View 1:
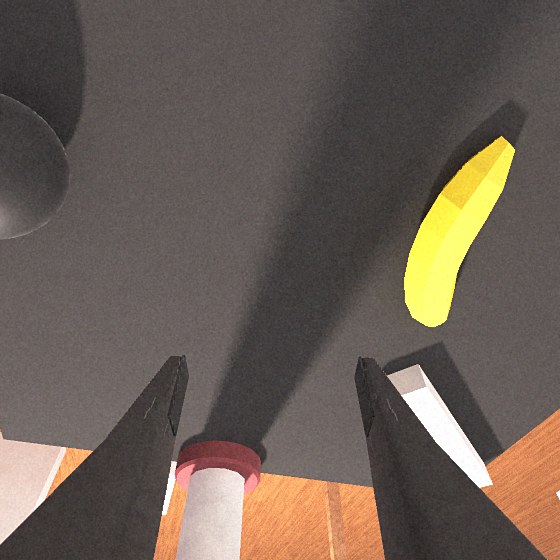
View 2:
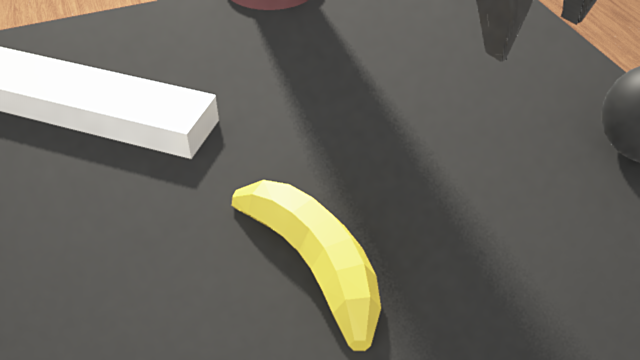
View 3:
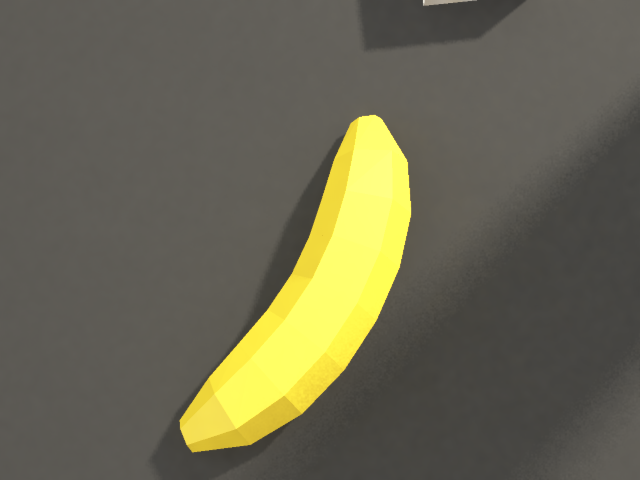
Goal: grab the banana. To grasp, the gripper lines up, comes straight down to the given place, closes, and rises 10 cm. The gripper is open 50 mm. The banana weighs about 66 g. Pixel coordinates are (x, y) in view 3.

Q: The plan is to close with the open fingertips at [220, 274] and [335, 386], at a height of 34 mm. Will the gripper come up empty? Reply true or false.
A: true
